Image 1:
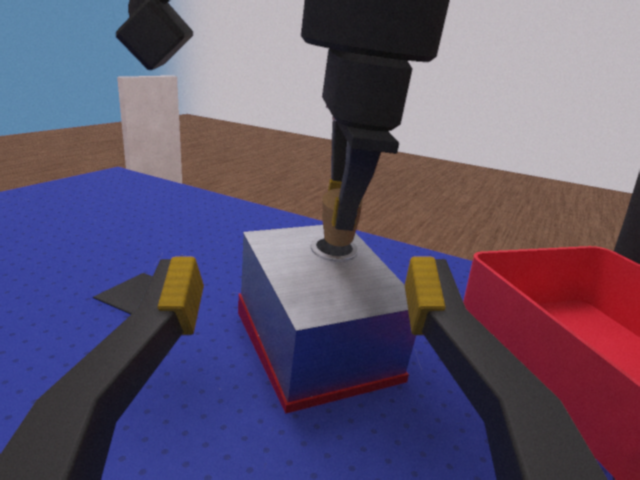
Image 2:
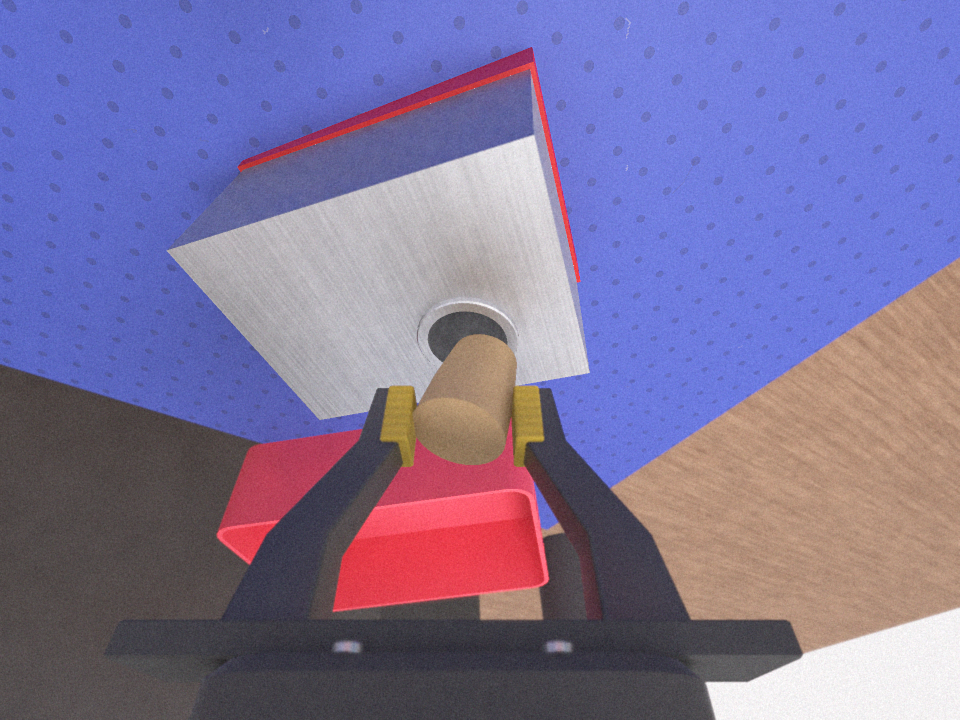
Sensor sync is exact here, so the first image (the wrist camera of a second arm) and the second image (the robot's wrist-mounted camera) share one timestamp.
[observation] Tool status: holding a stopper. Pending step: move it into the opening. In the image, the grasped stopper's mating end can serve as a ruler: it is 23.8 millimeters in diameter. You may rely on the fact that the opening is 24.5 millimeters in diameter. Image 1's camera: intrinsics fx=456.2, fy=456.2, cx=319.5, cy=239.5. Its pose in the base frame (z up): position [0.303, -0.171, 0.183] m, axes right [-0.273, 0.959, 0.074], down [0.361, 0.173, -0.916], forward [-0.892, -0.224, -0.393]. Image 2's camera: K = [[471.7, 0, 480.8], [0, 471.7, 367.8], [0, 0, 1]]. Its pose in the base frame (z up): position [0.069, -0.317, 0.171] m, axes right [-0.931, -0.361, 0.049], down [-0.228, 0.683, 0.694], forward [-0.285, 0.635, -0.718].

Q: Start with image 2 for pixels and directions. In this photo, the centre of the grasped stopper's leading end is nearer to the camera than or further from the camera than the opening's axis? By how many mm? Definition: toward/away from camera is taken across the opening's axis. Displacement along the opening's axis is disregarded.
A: further, 2.6 mm
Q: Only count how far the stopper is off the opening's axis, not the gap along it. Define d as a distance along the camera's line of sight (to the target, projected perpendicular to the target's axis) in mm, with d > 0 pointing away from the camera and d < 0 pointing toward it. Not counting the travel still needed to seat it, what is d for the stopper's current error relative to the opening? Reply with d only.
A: 2.6
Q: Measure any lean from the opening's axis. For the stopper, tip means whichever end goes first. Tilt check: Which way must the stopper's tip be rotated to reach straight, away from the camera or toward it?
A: The tip must be rotated 4° toward the camera.
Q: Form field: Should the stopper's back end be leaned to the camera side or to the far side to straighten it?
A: The back end should be leaned 4° to the far side.
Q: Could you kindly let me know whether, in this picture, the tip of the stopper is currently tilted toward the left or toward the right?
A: The tip is tilted toward the right.
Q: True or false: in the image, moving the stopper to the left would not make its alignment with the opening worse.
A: True
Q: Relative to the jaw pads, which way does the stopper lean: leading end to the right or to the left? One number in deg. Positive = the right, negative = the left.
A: +14
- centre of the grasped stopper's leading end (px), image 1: [338, 236]
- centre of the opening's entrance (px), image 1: [334, 246]
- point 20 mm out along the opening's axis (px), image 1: [338, 219]
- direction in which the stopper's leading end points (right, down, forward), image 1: [-0.05, 0.77, 0.64]
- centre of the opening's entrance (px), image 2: [467, 342]
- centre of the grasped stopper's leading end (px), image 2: [484, 361]
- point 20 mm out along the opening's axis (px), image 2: [461, 391]
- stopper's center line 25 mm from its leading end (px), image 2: [462, 420]
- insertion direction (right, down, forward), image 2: [0.06, -0.72, 0.69]
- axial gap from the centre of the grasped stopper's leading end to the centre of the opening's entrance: 4.7 mm
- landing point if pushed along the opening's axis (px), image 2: [485, 350]
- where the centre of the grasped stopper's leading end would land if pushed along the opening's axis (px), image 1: [338, 242]
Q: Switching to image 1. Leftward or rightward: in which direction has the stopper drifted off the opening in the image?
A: Rightward
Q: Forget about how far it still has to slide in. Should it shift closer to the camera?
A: Yes
